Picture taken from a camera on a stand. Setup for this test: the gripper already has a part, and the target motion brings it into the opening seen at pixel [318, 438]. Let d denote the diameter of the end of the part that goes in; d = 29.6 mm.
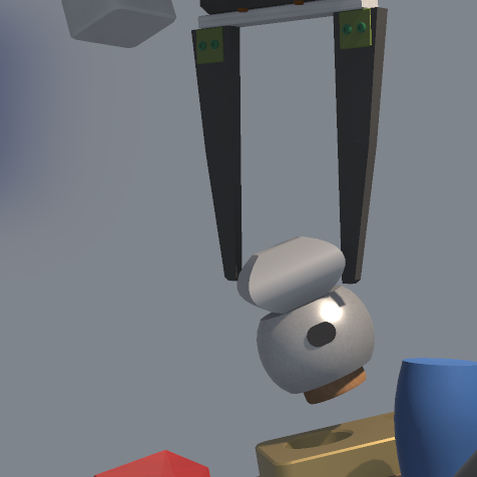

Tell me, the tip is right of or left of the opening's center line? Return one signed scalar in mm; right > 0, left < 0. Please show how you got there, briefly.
Tip at (337, 390), opening at (318, 438)
Gap along the axis ≈ 17.1 mm
Pushed straight in, it lands at (343, 427)
Its miss has a component of 26.9 px right
Scale that way ≈ 2.22 px/mm
Offset = 26.9 / 2.22 = 12.1 mm
=> +12.1
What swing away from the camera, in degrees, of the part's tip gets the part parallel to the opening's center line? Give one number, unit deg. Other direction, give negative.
-1
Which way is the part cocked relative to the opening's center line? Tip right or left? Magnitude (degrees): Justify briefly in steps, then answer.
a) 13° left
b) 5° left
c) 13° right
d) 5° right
Tip at (337, 390)
50 mm back along its center line: (295, 290)
If it were straight, that would be at (320, 282)
The difference has a component of 25.3 px left
At about 2.19 px/mm, that's 25.3 / 2.19 = 11.6 mm
Its back end leans asin(11.6 / 50) = 13° that way, so its tip points right
=> c
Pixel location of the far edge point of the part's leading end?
(336, 385)
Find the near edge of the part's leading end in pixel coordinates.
(338, 395)
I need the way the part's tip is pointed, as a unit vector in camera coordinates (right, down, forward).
[0.38, 0.92, 0.01]
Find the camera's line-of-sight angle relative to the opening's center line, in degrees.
79°
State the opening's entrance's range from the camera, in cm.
59.7 cm
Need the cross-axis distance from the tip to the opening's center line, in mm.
19.4 mm
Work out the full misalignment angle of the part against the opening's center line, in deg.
13°
